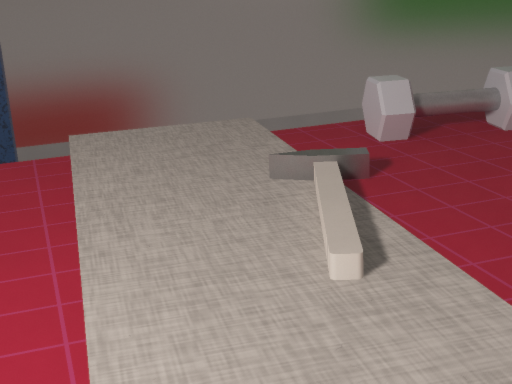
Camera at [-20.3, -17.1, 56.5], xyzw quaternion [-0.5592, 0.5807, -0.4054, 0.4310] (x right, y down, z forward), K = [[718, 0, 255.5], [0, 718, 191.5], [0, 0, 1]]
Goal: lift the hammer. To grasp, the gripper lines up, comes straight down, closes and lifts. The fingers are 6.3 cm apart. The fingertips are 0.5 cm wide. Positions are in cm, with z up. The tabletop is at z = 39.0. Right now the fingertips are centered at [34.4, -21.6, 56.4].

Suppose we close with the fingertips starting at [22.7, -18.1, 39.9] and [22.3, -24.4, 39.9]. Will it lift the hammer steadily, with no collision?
No.

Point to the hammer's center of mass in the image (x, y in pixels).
[328, 169]
